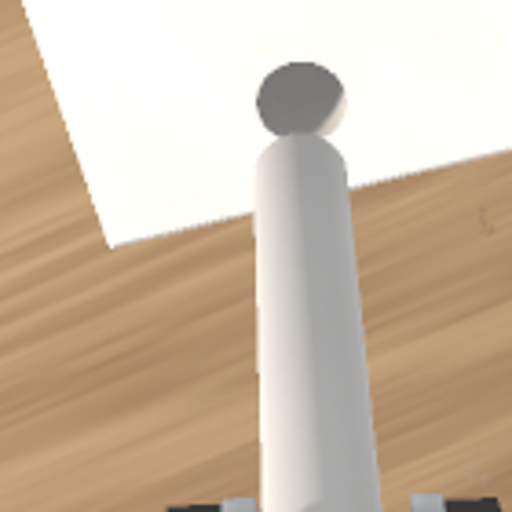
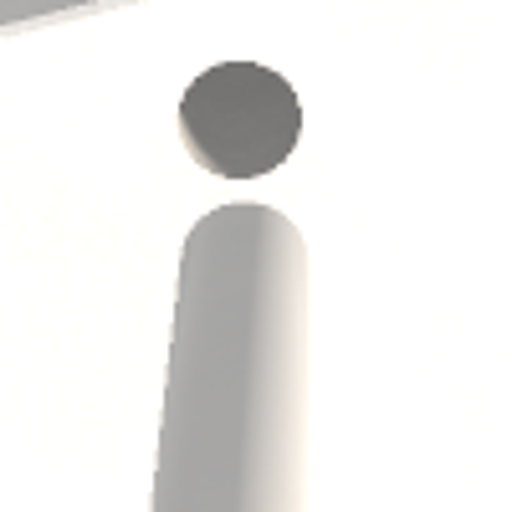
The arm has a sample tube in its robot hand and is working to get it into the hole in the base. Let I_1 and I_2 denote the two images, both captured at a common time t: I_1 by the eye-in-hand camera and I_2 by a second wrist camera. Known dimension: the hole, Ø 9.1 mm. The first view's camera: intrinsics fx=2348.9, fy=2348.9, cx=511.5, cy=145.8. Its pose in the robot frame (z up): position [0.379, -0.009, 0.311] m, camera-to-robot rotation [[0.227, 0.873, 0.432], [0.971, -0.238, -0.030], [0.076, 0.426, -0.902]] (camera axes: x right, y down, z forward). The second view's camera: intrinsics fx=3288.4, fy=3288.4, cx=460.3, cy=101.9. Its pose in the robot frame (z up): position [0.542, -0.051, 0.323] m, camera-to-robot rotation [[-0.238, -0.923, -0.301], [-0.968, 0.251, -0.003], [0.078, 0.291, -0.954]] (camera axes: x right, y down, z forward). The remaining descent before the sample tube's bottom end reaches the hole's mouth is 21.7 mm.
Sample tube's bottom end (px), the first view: (299, 170)
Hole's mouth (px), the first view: (301, 102)
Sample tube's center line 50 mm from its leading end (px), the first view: (320, 482)
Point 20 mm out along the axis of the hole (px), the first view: (300, 190)
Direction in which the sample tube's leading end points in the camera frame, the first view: [-0.11, -0.45, 0.89]
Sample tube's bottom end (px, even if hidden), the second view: (245, 258)
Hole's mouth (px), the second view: (239, 120)
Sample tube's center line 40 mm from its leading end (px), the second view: (231, 484)
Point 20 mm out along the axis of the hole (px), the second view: (244, 208)
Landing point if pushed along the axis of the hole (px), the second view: (240, 158)
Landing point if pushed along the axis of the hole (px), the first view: (301, 76)

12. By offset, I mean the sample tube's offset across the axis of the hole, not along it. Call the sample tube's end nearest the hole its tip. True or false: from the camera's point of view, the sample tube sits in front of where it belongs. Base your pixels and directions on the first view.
True

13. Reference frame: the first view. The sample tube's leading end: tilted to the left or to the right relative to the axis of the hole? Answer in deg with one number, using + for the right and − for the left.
-2

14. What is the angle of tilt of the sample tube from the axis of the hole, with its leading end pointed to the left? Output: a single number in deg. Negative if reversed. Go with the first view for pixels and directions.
2

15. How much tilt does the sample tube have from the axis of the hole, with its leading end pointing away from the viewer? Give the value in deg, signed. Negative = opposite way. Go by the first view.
-1

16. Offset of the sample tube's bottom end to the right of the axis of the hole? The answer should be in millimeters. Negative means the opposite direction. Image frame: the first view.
-0.1
